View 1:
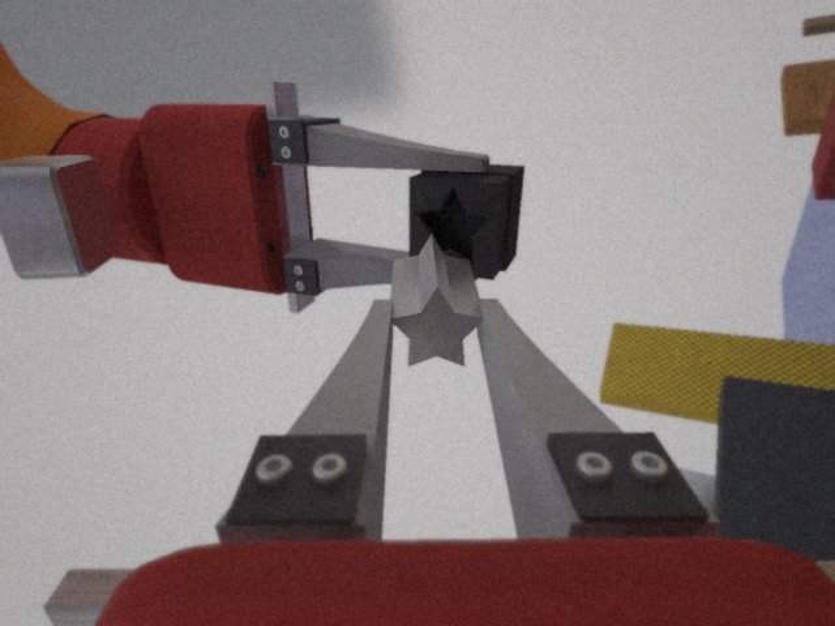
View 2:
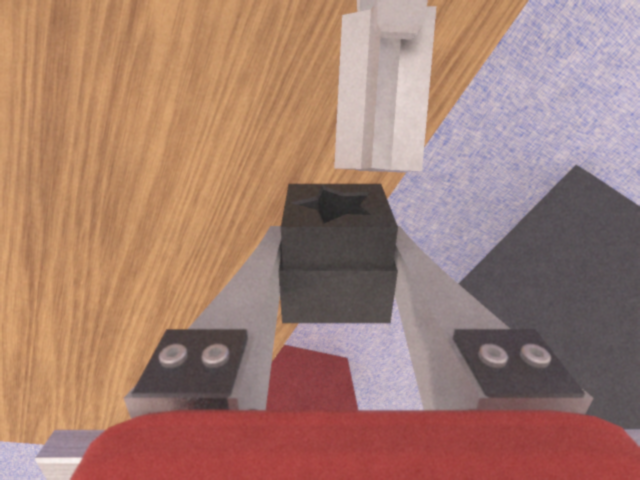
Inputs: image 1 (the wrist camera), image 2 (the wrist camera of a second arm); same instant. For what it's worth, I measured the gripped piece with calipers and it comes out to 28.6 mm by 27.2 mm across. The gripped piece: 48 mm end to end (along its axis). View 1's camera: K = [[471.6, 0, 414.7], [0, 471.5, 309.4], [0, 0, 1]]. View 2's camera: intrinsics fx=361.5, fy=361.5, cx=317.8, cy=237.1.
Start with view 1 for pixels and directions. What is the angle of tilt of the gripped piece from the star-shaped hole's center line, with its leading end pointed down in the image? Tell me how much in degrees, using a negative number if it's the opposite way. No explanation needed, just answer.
-3
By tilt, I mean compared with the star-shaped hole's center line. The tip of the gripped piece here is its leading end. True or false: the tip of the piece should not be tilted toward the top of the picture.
True
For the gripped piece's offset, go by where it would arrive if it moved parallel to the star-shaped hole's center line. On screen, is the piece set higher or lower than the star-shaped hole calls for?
lower
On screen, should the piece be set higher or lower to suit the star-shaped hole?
higher
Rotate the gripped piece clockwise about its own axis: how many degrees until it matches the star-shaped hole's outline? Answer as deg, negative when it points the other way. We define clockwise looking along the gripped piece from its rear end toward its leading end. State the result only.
0
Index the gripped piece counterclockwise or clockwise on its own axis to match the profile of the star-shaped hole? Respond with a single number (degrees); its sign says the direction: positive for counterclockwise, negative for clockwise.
0
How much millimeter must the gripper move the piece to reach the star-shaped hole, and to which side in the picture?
3 mm to the right
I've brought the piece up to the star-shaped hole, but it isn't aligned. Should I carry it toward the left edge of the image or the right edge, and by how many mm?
The right edge, 3 mm
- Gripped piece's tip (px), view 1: [431, 271]
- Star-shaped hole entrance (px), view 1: [451, 229]
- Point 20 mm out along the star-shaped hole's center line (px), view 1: [434, 242]
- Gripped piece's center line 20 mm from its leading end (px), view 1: [433, 293]
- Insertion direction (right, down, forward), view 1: [0.37, -0.38, 0.85]
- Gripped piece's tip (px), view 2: [378, 170]
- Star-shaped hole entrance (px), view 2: [336, 202]
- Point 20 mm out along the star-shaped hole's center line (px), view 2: [338, 149]
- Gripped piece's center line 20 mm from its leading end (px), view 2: [382, 109]
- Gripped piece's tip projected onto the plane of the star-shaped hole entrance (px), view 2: [375, 206]
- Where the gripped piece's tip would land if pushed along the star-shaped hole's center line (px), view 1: [442, 261]
